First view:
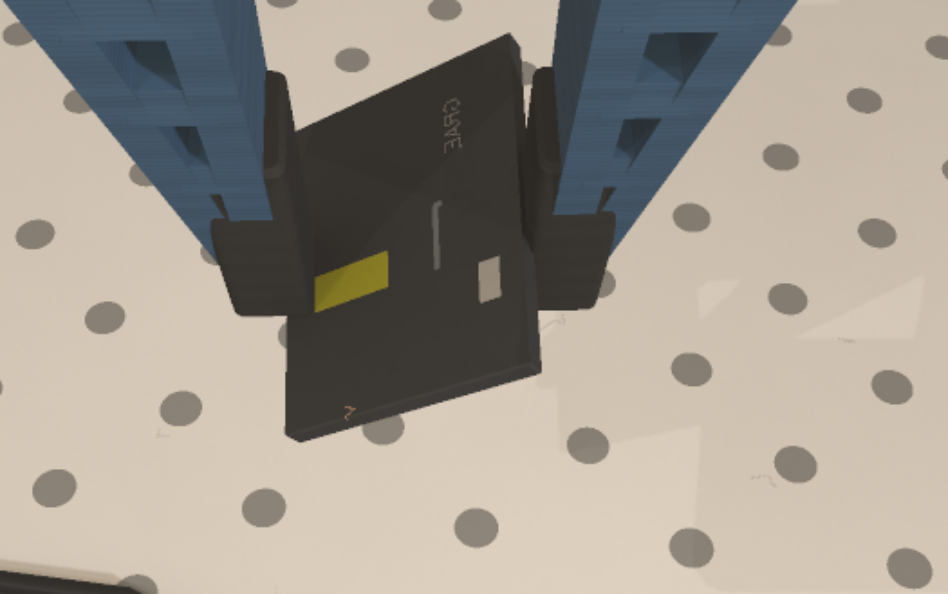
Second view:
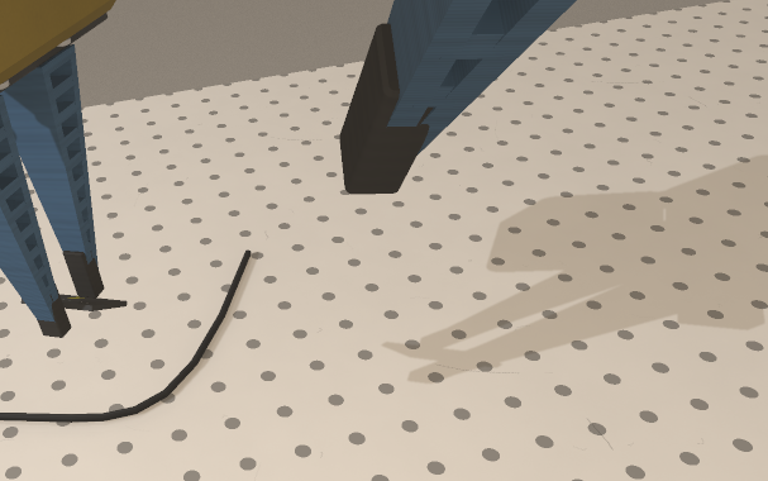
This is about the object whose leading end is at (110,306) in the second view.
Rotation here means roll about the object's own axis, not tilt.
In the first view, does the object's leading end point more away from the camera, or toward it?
Away
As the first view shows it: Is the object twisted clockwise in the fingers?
No
